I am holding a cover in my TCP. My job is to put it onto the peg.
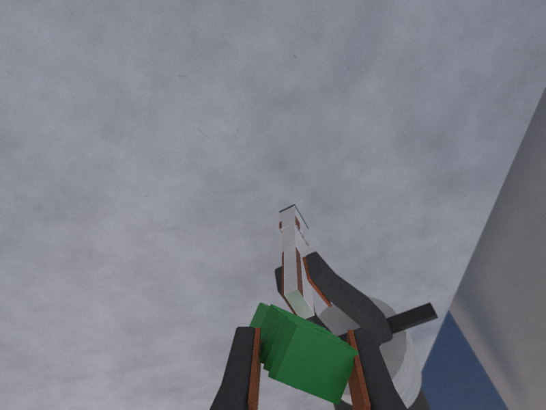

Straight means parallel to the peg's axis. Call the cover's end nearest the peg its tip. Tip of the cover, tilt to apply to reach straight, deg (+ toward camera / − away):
29°
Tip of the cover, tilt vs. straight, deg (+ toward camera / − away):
-29°
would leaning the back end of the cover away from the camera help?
yes
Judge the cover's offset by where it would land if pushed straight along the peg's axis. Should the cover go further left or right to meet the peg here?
right
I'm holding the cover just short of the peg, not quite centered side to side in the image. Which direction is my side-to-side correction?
Rightward.
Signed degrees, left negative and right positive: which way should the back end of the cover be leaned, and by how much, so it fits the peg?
-18°
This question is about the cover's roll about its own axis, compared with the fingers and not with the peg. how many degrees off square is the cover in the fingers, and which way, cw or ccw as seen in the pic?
25° cw
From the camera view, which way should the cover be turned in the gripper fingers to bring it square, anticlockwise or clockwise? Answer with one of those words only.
anticlockwise
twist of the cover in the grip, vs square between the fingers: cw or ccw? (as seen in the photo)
cw
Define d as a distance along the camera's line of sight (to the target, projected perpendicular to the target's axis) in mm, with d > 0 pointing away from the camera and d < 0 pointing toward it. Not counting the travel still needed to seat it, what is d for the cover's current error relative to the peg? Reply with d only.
7
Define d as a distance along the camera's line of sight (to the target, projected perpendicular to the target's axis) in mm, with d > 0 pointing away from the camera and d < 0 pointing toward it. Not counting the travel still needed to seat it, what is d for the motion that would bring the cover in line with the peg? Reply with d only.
-7
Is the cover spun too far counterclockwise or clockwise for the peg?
Counterclockwise
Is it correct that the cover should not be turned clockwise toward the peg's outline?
No
